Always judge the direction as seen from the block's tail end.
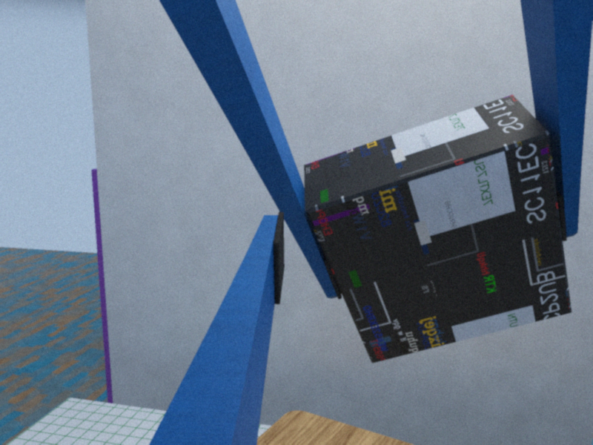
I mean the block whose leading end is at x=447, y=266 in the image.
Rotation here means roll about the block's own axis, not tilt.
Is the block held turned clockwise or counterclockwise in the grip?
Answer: clockwise
